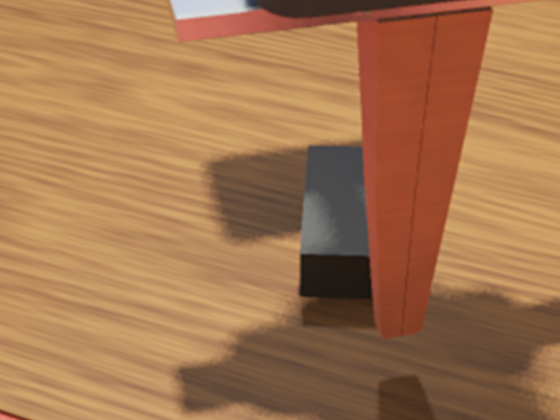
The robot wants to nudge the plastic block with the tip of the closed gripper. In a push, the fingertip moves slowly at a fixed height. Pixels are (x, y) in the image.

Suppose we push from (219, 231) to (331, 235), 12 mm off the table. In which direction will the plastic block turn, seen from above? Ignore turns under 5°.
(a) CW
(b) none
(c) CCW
c
